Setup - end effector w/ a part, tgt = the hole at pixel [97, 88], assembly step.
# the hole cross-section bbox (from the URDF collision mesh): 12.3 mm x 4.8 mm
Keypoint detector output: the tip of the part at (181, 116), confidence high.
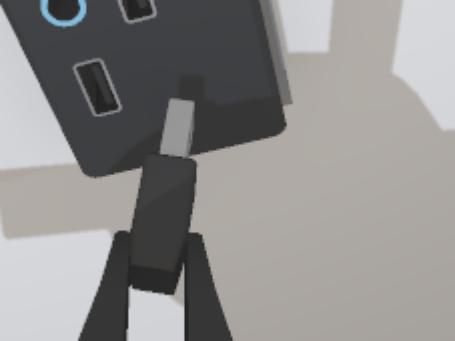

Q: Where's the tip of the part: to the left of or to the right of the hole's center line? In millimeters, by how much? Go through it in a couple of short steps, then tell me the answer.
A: Tip at (181, 116), hole at (97, 88)
Gap along the axis ≈ 8.7 mm
Pushed straight in, it lands at (178, 87)
Its miss has a component of 80.5 px to the right
Scale that way ≈ 5.19 px/mm
Offset = 80.5 / 5.19 = 15.5 mm
Final answer: 15.5 mm right
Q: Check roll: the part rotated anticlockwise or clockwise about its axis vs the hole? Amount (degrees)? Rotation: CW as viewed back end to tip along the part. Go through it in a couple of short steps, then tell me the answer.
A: Across its tip, its midline runs from (169, 114) to (193, 118)
Matched to the hole, that would run from (170, 116) to (193, 116)
So it's rolled about 16° clockwise
Final answer: 16° clockwise
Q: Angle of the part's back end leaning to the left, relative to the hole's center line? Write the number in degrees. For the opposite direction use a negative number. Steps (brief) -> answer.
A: Tip at (181, 116)
30 mm back along its center line: (154, 268)
If it were straight, that would be at (194, 239)
The difference has a component of 40.0 px to the left
At about 6.15 px/mm, that's 40.0 / 6.15 = 6.5 mm
Its back end leans asin(6.5 / 30) = 13° that way, so its tip points to the right
Final answer: +13
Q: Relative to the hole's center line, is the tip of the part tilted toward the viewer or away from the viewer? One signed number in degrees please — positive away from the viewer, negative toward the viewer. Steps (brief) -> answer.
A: If it were straight, the part would be seen about 40° from end-on
It's seen about 59° from end-on
Its back end leans 59 - 40 = 19° away from the viewer, so its tip points toward the viewer
Final answer: -19
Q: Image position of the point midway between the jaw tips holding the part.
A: (158, 244)
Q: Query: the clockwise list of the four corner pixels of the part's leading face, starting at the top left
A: (169, 97), (194, 100), (192, 134), (169, 131)
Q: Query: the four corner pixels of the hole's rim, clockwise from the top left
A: (75, 66), (99, 60), (119, 109), (96, 114)
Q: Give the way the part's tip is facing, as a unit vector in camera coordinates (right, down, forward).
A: [0.17, -0.87, 0.46]
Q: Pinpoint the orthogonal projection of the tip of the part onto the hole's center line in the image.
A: (97, 117)
